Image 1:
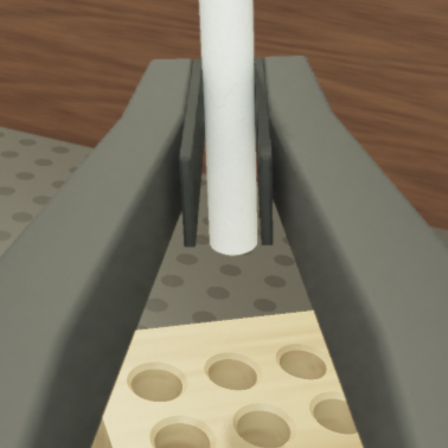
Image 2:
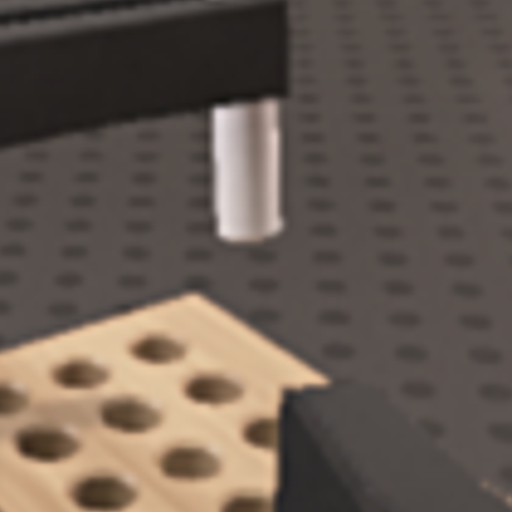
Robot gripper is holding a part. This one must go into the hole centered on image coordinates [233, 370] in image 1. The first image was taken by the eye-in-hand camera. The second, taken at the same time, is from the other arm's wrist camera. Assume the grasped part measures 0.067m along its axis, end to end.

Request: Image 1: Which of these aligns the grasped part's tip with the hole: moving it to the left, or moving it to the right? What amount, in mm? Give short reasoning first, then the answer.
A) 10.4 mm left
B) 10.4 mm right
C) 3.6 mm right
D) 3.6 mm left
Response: Tip at [233, 243], hole at [233, 370]
Gap along the axis ≈ 24.6 mm
Pushed straight in, it lands at [217, 352]
Its miss has a component of 18.4 px to the left
Scale that way ≈ 5.07 px/mm
Offset = 18.4 / 5.07 = 3.6 mm
Answer: C
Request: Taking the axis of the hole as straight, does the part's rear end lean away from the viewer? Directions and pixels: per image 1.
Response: no
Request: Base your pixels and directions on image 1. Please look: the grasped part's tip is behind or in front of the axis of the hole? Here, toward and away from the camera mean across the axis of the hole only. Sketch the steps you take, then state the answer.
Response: Image 1: tip at [233, 243], hole at [233, 370]
Image 2: tip at [249, 233], hole at [213, 386]
Let g be the gap along the axis, d the offset away from image 1's camera, and s the offset to the right in image 1
s ≈ -3.6 mm
In image 1 it looks 22.8 mm out along the axis: 0.81 g + 0.59 d + 0.01 s = 22.8
In image 2 it looks 4.2 mm across the axis (right is positive): 0.98 d + 0.2 s = 4.2
Solving: g = 24.5 mm, d = 5.0 mm
Answer: behind
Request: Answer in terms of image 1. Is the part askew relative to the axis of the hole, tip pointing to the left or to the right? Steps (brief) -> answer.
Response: Tip at [233, 243]
30 mm back along its center line: [229, 97]
If it were straight, that would be at [255, 96]
The difference has a component of 25.6 px to the left
At about 5.57 px/mm, that's 25.6 / 5.57 = 4.6 mm
Its rear end leans asin(4.6 / 30) = 9° that way, so its tip points to the right
Answer: right
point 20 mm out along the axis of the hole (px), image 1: [247, 281]
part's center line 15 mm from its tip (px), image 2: [245, 135]
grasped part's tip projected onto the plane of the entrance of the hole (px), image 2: [240, 373]
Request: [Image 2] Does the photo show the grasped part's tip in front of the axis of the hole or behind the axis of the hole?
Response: behind
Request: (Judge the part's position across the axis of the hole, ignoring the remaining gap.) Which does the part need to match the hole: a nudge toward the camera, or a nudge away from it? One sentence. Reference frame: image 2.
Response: It needs a nudge toward the camera.
